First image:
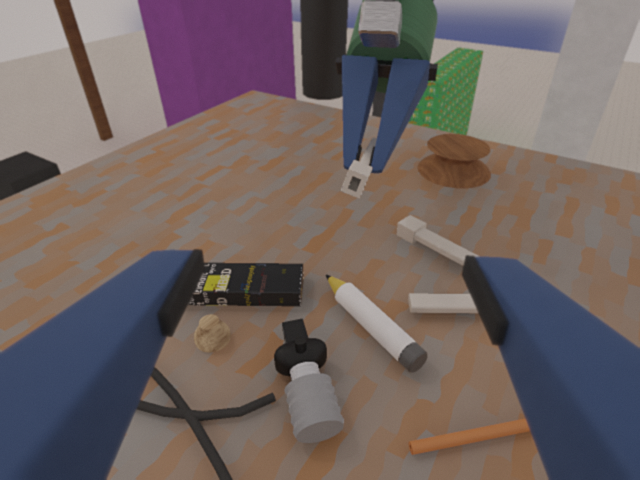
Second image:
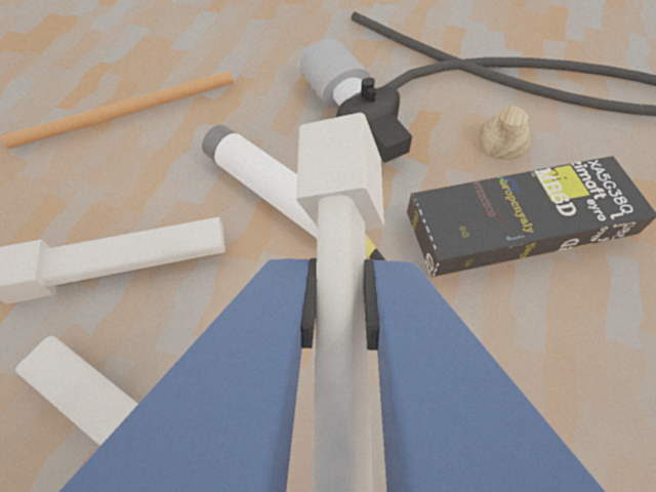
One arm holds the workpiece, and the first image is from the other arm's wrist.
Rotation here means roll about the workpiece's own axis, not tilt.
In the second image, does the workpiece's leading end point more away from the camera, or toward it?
Away

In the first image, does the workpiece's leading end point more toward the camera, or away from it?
Toward

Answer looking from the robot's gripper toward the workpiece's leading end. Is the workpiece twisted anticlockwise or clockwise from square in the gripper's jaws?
Anticlockwise

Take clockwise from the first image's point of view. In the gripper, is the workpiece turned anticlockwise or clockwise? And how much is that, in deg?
Clockwise, 17°

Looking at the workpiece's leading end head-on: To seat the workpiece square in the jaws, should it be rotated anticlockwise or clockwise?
Anticlockwise
